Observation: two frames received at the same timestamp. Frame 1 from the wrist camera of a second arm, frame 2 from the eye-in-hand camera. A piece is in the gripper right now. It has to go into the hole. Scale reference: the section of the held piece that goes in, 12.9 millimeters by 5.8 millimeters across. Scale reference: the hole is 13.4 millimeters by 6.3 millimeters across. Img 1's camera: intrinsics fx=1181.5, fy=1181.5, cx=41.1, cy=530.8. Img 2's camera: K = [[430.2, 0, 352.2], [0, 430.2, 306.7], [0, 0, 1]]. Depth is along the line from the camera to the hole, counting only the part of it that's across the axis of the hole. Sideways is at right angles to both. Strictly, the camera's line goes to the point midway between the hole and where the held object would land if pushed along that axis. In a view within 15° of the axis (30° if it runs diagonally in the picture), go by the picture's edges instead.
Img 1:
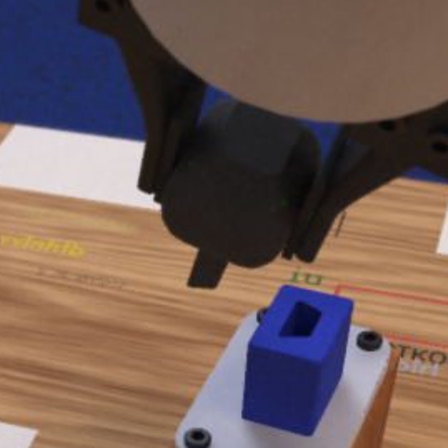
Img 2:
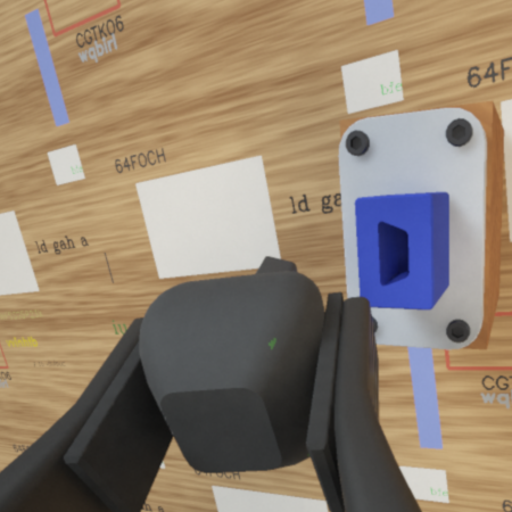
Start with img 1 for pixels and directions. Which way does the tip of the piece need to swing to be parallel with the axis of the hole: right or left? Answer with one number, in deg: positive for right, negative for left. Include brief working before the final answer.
Tip at (210, 269)
30 mm back along its center line: (245, 173)
If it were straight, that would be at (217, 133)
The difference has a component of 32.2 px right
At about 5.5 px/mm, that's 32.2 / 5.5 = 5.9 mm
Its tail end leans asin(5.9 / 30) = 11° that way, so its tip points left
So: +11
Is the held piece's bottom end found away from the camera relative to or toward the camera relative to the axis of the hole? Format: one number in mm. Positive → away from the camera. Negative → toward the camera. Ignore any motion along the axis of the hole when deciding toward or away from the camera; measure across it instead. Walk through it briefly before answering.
Img 1: tip at (210, 269), hole at (301, 321)
Img 2: tip at (286, 283), hole at (393, 254)
Let g be the gap along the axis, d the offset away from img 1's camera, and s the offset to the right in img 1
s ≈ -19.6 mm
In img 1 it looks 8.8 mm out along the axis: 0.8 g + 0.6 d + 0.03 s = 8.8
In img 2 it looks -5.3 mm across the axis (down is positive): -0.98 d + 0.19 s = -5.3
Solving: g = 10.5 mm, d = 1.6 mm
So: +1.6
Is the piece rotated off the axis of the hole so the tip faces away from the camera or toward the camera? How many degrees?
Away, 19°
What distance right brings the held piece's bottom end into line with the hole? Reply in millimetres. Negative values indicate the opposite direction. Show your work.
Tip at (210, 269), hole at (301, 321)
Gap along the axis ≈ 10.6 mm
Pushed straight in, it lands at (207, 311)
Its miss has a component of 94.8 px left
Scale that way ≈ 4.84 px/mm
Offset = 94.8 / 4.84 = 19.6 mm
So: +19.6
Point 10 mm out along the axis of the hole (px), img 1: (307, 281)
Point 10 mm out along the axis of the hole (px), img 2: (378, 262)
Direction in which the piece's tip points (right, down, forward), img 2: [0.06, -0.50, 0.86]
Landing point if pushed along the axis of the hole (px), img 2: (310, 273)
